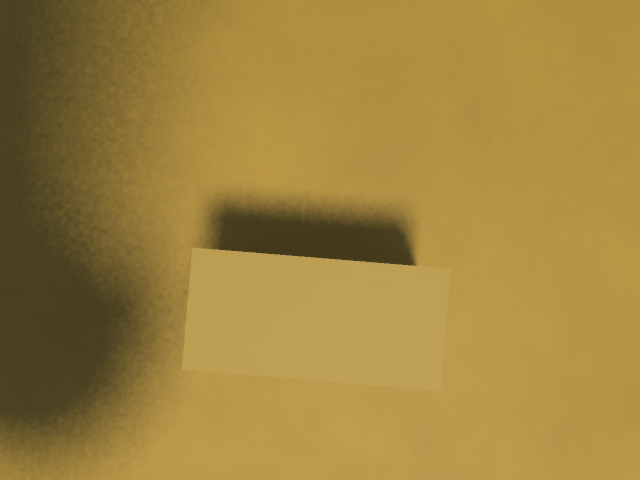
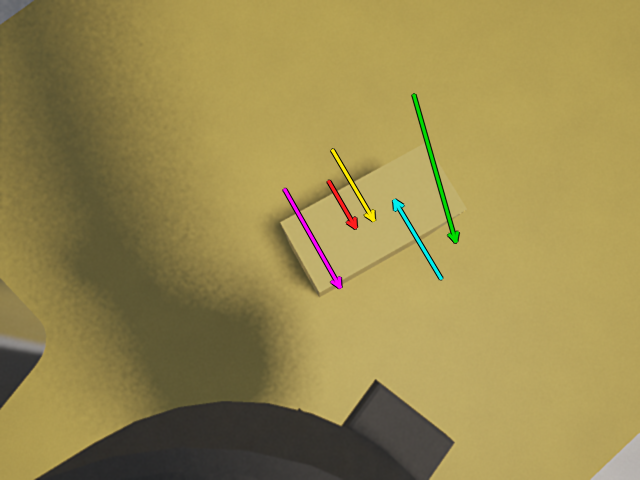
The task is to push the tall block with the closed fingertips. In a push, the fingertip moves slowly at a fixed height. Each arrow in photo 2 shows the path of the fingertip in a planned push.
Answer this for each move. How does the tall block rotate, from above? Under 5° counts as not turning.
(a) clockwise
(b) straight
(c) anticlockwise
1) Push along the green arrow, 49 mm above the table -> a
